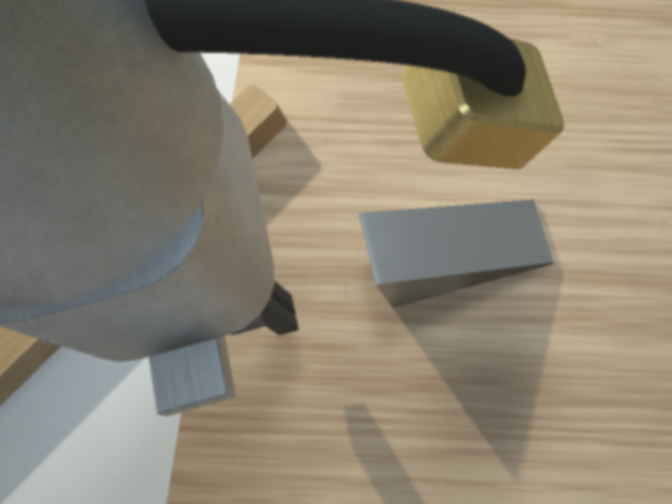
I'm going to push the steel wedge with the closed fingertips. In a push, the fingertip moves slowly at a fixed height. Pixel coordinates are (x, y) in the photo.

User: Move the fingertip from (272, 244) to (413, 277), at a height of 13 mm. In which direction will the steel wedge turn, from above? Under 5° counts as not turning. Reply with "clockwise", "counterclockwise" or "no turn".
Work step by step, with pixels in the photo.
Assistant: In the photo, it goes mostly right.
The center of mass is at (438, 251).
The push's line passes below the center of mass.
Pushing right, below the center of mass, turns it counterclockwise.
Answer: counterclockwise
